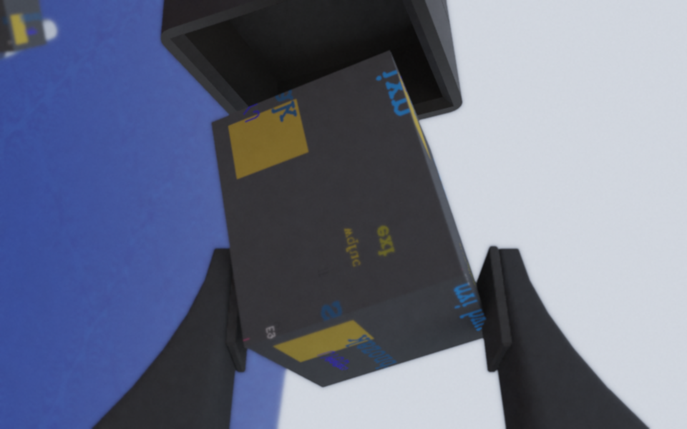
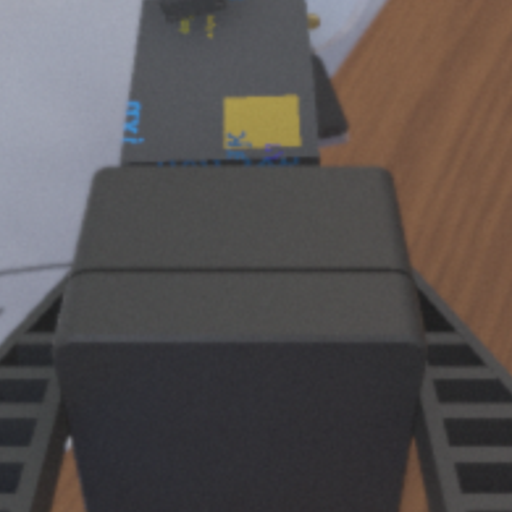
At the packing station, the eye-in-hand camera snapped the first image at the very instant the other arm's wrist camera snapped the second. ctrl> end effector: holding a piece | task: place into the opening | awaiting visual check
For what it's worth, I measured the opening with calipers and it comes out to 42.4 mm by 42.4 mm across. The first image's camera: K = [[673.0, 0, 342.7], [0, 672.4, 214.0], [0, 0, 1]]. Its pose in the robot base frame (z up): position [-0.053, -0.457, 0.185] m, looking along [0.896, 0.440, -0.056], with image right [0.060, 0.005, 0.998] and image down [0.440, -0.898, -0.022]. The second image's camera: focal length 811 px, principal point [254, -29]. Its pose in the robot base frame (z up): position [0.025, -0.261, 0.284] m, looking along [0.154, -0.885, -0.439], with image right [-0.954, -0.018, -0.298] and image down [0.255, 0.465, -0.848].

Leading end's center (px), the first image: [330, 136]
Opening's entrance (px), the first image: [324, 75]
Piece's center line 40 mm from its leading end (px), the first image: [374, 311]
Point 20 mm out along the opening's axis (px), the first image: [328, 155]
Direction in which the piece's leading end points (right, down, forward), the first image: [-0.21, -0.85, 0.48]
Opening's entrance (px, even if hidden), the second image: [243, 268]
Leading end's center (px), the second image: [225, 215]
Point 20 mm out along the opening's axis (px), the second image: [244, 187]
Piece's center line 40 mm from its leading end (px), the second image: [228, 66]
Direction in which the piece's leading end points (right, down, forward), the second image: [0.01, 0.65, -0.76]
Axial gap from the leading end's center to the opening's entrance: 13 mm
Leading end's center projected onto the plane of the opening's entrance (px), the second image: [223, 270]
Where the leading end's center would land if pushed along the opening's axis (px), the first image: [327, 85]
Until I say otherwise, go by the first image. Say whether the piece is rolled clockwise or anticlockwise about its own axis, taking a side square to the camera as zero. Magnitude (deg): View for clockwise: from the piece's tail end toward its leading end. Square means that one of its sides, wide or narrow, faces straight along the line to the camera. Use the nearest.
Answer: Anticlockwise, 11°
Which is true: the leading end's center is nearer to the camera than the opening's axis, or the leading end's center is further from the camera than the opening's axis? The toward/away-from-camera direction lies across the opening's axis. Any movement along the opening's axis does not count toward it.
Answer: Further
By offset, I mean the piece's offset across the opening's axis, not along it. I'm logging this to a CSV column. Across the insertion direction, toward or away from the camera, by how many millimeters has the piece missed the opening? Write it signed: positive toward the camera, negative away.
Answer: -4
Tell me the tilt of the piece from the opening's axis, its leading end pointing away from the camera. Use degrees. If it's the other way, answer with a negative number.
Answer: 3
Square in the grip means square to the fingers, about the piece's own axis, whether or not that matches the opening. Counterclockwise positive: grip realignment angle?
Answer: -19°
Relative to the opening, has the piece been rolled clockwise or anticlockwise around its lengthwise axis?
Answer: Clockwise
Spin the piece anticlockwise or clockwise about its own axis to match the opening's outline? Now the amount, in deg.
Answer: Anticlockwise, 2°
